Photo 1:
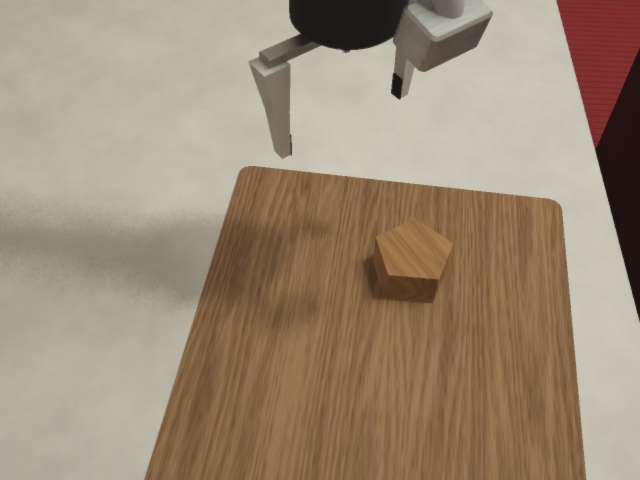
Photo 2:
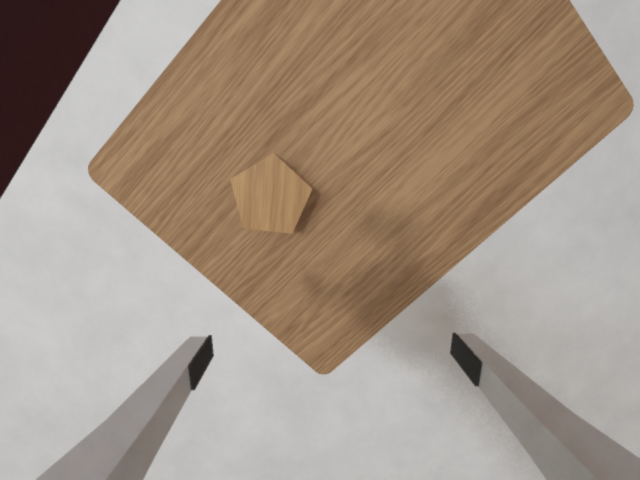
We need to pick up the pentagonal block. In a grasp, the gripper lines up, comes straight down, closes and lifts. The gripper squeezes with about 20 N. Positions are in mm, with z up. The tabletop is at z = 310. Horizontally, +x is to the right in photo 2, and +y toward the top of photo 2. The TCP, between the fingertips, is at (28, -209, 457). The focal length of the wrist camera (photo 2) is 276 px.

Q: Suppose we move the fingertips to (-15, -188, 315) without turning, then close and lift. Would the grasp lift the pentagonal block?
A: Yes.
